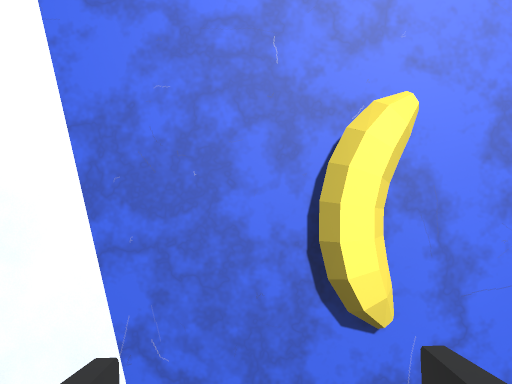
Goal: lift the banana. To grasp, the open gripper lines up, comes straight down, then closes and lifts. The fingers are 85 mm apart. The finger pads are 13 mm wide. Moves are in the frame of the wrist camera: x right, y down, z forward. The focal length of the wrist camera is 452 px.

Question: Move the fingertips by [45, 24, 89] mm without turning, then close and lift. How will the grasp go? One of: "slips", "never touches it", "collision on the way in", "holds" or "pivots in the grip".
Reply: never touches it
